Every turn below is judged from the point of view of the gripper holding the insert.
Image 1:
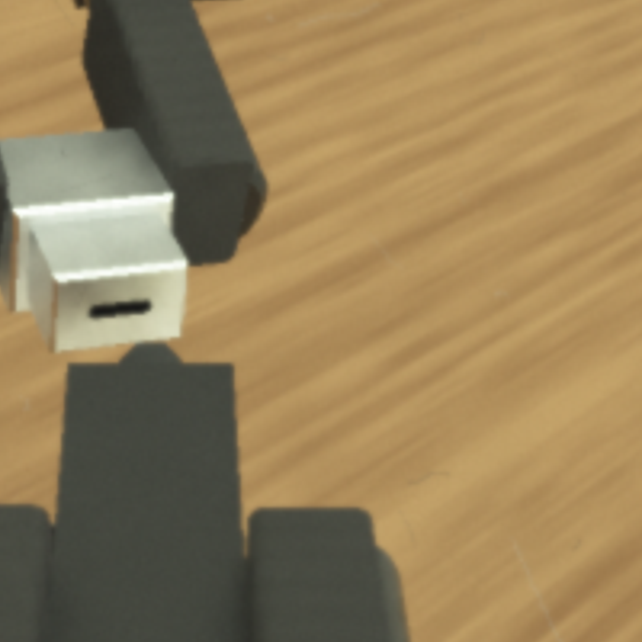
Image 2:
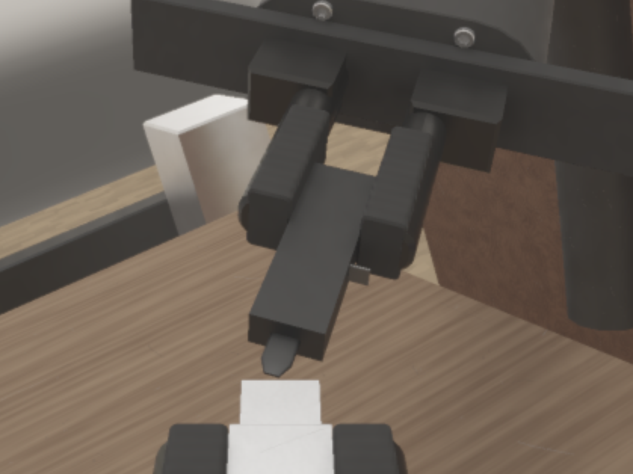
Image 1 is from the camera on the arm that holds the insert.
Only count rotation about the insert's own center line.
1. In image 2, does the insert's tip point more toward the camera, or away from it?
toward
